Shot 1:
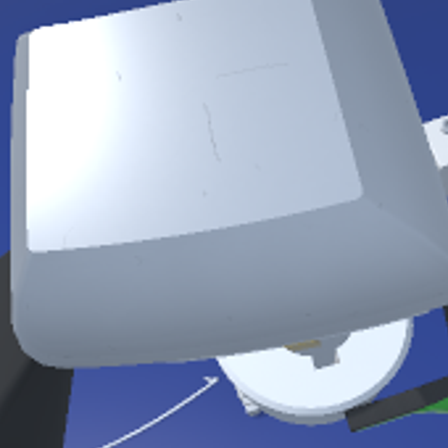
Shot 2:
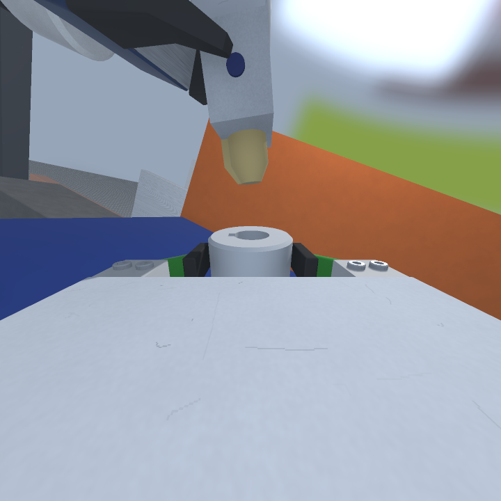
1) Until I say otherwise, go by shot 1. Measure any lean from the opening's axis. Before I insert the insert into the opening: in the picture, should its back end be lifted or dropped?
Lifted
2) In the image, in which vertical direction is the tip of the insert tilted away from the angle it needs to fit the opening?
Up
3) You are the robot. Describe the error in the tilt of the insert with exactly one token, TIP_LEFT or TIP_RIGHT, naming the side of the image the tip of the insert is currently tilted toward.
TIP_RIGHT
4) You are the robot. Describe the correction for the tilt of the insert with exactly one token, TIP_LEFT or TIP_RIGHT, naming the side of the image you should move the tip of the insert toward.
TIP_LEFT
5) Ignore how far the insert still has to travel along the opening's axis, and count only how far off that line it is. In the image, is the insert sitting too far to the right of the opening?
No
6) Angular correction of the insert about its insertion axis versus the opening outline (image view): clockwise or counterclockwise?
counterclockwise
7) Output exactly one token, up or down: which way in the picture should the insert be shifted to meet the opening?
up
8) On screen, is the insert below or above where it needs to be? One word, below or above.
below
